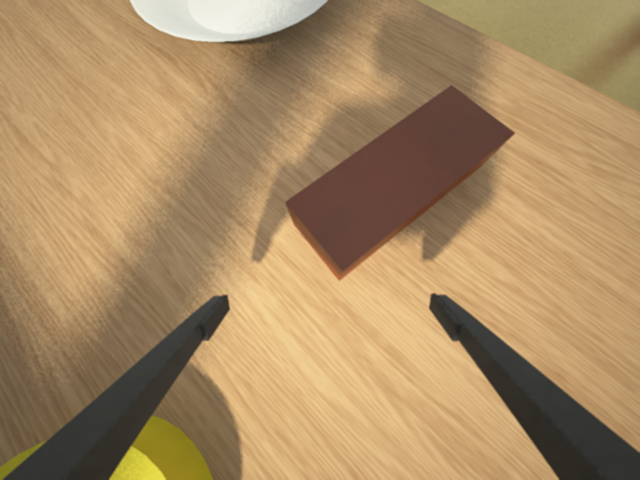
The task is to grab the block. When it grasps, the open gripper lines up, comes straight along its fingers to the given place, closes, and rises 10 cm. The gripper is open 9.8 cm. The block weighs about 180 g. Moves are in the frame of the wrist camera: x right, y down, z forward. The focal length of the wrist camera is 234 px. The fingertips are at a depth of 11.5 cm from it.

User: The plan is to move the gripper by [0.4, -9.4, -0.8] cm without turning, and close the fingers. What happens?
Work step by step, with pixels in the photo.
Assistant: Open fingertips: [231, 103] and [445, 96]
Their height above the table: 6.1 cm
Way in: clear.
Between the pads: nothing. They close 3.1 cm short of it.
Answer: The fingers miss it, and close on air.

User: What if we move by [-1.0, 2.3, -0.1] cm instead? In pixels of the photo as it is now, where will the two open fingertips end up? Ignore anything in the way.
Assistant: [209, 349] and [410, 350]

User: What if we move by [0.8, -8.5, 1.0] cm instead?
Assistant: [252, 140] and [436, 135]
